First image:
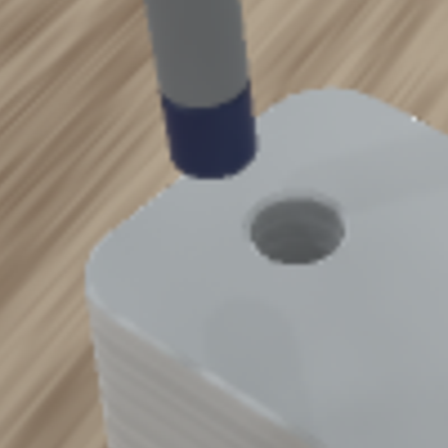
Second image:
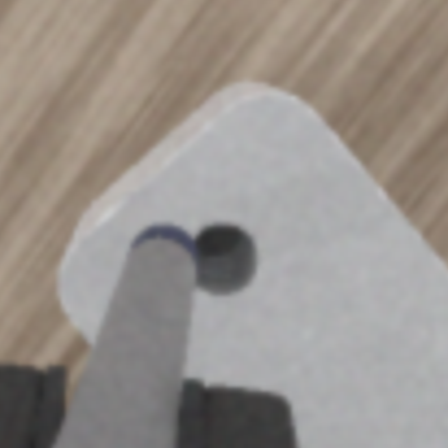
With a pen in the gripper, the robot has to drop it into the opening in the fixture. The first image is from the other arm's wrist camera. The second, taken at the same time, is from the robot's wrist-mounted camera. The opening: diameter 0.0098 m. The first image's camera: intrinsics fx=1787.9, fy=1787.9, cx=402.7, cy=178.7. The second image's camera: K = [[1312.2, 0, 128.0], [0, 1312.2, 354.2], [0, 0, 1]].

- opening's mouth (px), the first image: (297, 226)
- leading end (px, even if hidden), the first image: (214, 155)
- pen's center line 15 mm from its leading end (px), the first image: (198, 42)
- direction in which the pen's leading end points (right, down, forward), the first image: [0.03, 0.70, 0.71]
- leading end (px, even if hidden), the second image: (164, 256)
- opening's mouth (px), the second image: (222, 260)
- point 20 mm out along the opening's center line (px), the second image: (230, 289)
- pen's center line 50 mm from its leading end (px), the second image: (136, 368)
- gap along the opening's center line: 9.2 mm
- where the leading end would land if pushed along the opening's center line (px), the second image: (163, 245)
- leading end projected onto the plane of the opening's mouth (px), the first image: (219, 221)
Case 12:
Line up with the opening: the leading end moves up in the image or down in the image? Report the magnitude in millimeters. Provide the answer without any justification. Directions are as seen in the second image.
down, 2.1 mm
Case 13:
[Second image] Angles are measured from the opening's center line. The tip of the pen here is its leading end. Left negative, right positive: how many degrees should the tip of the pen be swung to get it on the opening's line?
-3.0°
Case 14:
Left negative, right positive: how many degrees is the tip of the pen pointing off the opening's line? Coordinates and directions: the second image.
3.0°
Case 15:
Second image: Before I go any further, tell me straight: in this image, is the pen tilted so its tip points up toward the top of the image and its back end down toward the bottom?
Yes
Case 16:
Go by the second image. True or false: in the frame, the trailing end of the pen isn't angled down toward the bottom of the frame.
False
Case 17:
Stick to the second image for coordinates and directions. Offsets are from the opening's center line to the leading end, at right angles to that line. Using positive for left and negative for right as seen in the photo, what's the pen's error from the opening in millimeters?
+7.8 mm
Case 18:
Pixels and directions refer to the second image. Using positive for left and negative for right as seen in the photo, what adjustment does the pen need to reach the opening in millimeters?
-7.8 mm
